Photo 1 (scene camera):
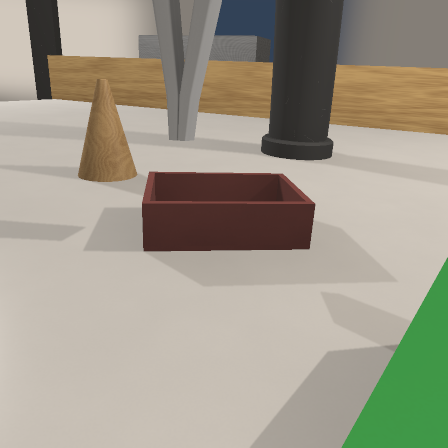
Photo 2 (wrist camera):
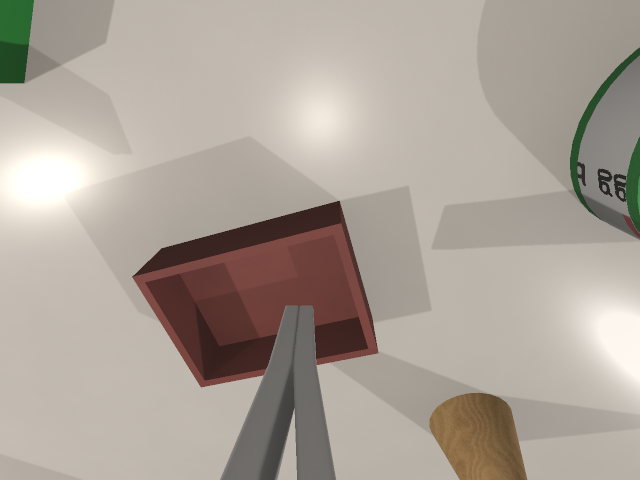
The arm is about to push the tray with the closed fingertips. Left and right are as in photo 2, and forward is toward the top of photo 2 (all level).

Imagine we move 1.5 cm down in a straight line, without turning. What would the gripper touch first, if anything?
Nothing
